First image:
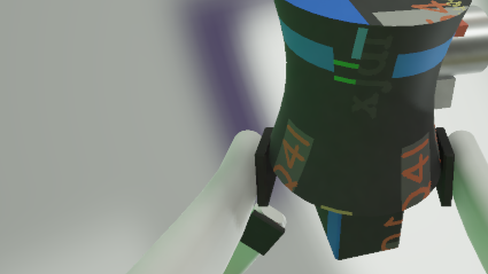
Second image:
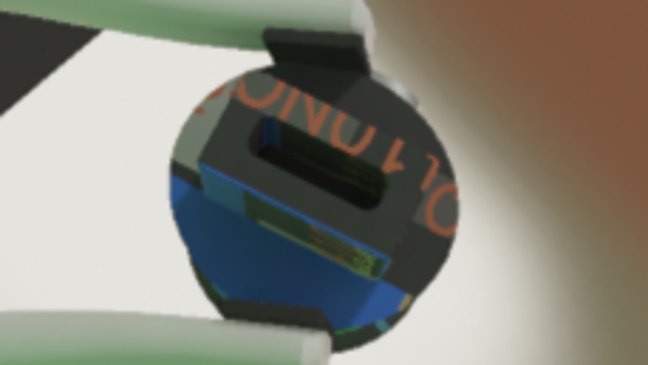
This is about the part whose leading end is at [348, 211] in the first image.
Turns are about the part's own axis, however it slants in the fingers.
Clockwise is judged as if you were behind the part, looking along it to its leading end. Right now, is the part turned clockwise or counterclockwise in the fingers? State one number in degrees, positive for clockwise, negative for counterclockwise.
-19
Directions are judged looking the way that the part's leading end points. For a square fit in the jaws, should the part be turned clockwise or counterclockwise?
Clockwise
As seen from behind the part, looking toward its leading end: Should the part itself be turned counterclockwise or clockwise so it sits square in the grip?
Clockwise
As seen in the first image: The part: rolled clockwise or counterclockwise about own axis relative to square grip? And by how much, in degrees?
Counterclockwise, 19°
